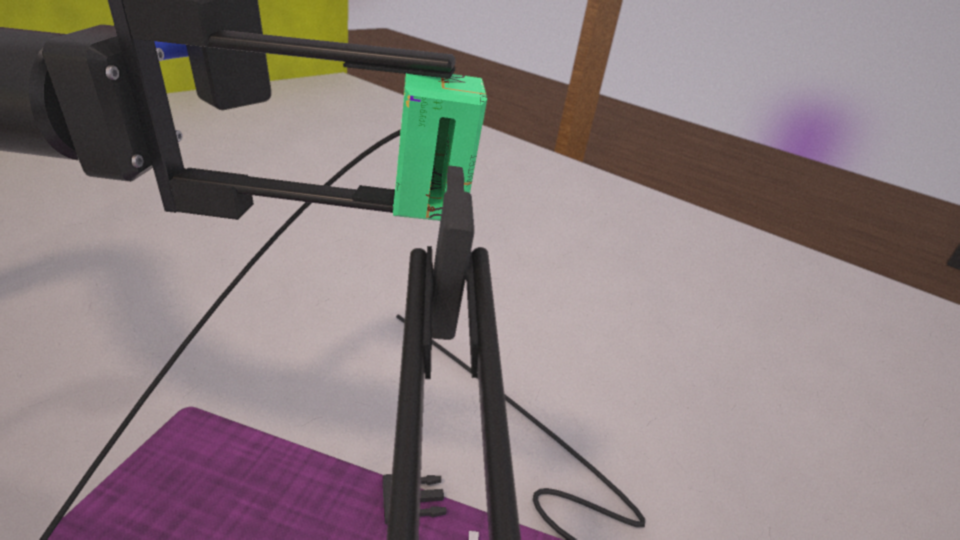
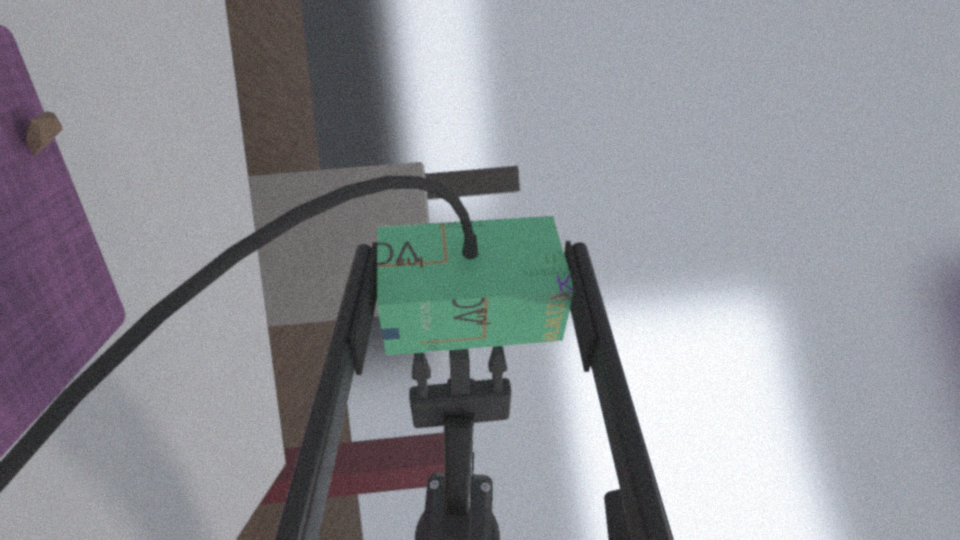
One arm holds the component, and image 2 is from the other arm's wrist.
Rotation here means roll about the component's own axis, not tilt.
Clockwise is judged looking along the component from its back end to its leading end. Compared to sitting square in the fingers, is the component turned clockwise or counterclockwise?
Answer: clockwise
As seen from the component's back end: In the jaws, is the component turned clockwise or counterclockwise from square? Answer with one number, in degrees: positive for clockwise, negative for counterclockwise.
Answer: 9
